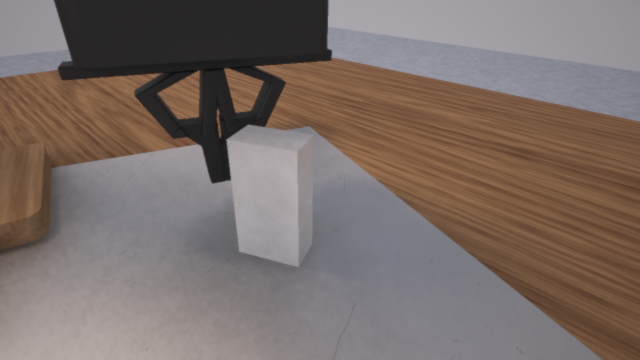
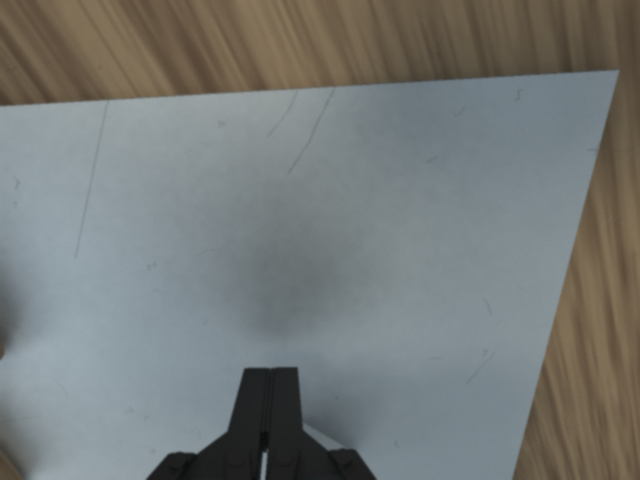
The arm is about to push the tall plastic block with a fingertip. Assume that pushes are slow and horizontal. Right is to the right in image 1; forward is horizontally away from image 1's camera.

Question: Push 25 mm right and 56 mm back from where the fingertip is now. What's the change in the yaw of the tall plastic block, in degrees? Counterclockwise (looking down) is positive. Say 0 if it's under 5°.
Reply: 43
